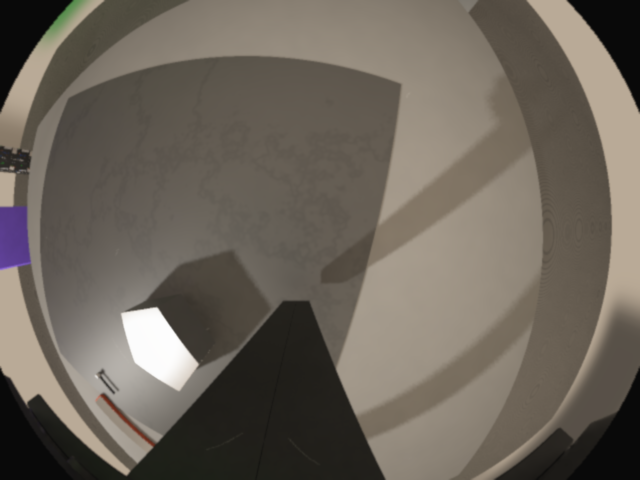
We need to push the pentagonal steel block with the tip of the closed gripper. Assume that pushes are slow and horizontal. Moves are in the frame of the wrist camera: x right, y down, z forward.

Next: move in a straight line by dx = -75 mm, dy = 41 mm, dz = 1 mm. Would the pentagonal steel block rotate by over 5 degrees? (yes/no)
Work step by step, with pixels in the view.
The push goes from (296, 306) to (195, 351).
In the view, it goes mostly left.
The center of mass is at (165, 341).
The push's line passes below the center of mass.
Pushing left, below the center of mass, turns it clockwise.
Answer: yes

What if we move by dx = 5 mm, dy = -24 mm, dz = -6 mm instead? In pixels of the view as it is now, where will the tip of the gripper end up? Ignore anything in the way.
(304, 265)

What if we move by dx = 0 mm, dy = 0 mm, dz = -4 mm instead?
(295, 308)
